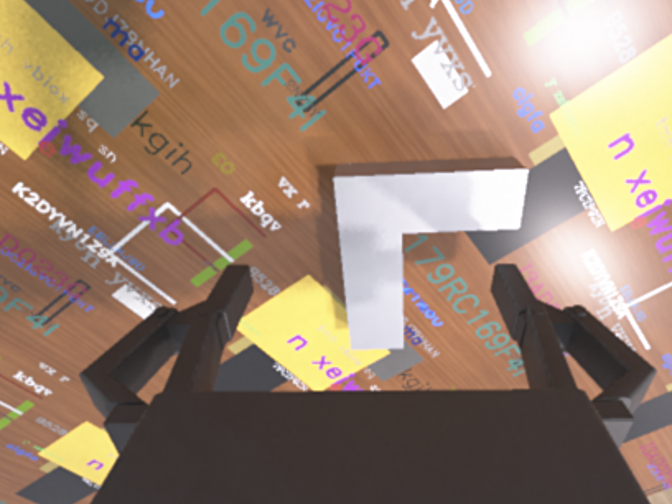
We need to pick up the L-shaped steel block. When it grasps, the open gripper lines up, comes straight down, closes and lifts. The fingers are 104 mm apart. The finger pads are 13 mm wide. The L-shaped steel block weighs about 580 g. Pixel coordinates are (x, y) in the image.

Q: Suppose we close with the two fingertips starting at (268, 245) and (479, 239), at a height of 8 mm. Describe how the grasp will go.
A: It's held firmly, and lifts cleanly.
